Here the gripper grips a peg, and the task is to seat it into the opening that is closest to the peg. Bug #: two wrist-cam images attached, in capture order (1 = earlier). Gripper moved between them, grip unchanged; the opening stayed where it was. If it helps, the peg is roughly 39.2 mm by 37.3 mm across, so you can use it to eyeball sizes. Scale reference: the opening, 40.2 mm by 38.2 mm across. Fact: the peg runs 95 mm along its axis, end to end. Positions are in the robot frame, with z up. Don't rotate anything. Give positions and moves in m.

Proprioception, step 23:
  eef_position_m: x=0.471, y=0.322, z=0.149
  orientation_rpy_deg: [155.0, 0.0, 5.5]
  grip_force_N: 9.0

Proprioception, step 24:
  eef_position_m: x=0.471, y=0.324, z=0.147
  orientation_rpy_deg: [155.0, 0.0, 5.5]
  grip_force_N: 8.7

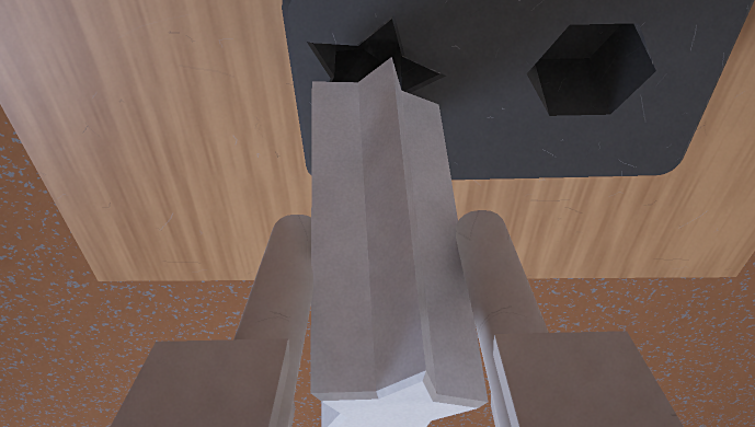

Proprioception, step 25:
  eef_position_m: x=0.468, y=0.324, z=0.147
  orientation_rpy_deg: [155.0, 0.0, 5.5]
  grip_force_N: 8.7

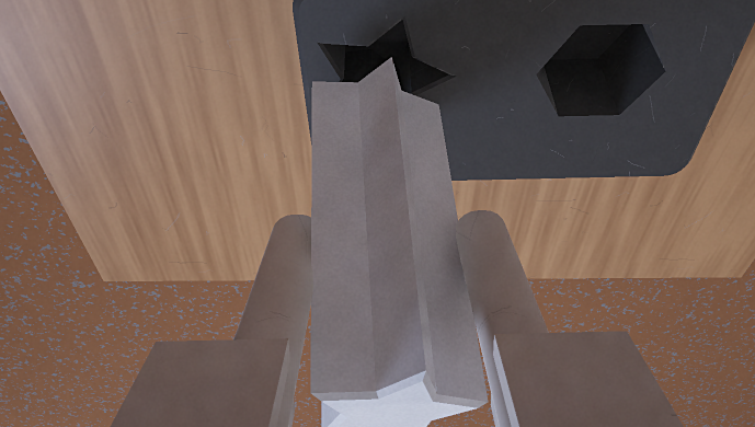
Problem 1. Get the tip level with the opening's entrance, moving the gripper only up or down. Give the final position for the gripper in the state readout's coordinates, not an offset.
x=0.468, y=0.324, z=0.138
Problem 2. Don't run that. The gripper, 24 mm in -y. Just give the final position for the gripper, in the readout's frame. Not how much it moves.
x=0.468, y=0.300, z=0.147
